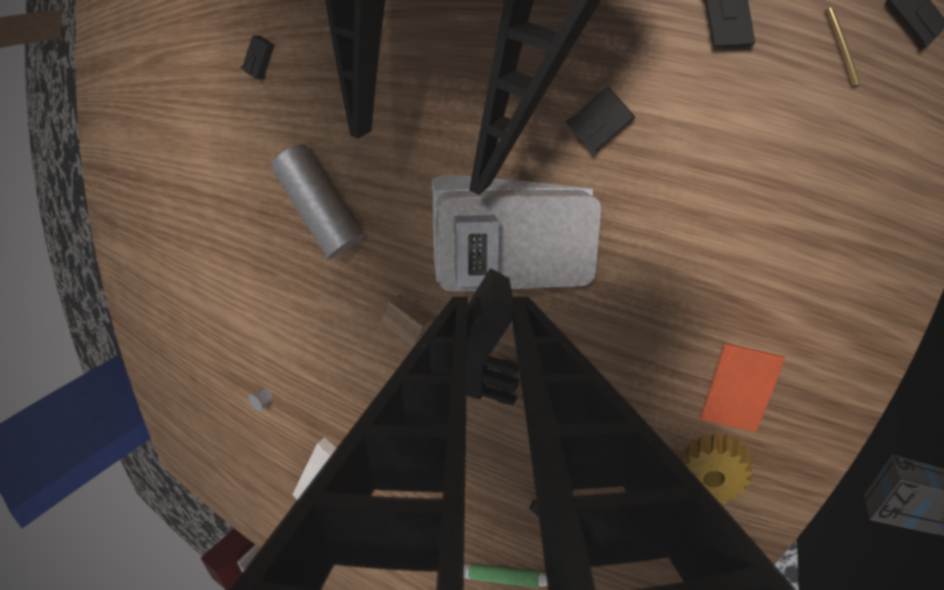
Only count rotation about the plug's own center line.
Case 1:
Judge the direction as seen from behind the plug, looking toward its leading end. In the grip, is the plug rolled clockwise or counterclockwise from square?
clockwise
